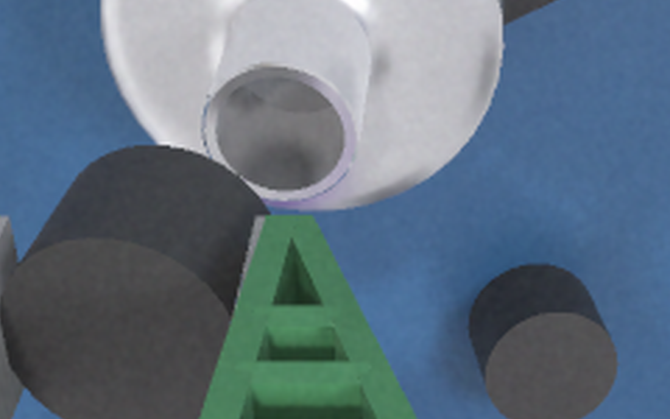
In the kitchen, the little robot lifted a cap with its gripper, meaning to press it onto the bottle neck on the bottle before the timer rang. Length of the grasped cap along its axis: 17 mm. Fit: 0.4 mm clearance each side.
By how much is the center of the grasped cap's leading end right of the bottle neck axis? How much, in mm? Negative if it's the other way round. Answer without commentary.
-7.6
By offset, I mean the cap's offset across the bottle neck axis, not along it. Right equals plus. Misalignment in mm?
-7.6 mm
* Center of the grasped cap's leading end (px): [172, 244]
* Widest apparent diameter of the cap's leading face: 231 px
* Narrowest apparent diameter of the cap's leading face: 183 px
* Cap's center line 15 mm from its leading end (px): [127, 331]
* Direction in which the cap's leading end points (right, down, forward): [0.10, -0.56, 0.82]
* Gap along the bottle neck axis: 22.9 mm
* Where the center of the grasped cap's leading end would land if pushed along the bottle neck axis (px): [207, 131]
